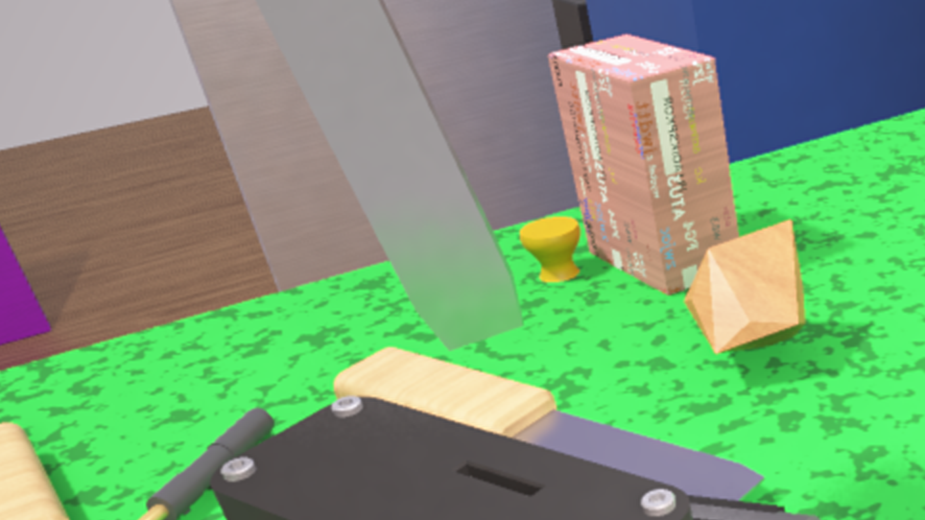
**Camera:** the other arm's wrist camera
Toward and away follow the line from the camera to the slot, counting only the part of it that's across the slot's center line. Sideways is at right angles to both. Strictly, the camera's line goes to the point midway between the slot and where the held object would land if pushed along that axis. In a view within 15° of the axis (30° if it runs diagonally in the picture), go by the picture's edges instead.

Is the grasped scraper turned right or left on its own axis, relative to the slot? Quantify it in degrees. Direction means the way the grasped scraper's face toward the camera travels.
right, 30°

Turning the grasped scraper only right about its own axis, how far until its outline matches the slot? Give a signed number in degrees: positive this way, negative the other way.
-30

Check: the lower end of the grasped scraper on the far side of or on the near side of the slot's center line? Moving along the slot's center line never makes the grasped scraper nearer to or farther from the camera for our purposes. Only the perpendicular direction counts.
far side

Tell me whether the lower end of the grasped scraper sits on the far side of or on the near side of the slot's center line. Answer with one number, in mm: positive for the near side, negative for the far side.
-4.8

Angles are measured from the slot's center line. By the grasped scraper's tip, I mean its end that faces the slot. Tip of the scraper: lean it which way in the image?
Left

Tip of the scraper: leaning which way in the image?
Right

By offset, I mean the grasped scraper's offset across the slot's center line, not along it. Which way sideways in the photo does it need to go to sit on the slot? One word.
left

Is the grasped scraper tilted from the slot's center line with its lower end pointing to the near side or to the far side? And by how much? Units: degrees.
near side, 14°

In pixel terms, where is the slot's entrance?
[497, 477]

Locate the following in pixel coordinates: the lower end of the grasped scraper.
[486, 338]

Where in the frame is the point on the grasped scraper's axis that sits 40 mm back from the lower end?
[364, 90]

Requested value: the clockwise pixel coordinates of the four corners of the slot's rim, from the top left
[454, 469], [465, 461], [541, 486], [530, 494]

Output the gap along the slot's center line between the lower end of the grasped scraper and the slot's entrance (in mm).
22.6 mm

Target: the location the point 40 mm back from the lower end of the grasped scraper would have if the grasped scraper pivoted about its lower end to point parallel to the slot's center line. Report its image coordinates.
[416, 83]

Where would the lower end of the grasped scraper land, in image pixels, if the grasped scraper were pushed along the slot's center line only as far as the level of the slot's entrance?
[519, 456]
